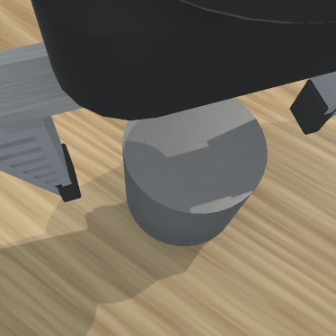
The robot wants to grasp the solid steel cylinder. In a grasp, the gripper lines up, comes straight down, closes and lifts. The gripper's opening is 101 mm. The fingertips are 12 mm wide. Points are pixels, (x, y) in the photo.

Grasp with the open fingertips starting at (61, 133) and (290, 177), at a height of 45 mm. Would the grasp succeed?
Yes
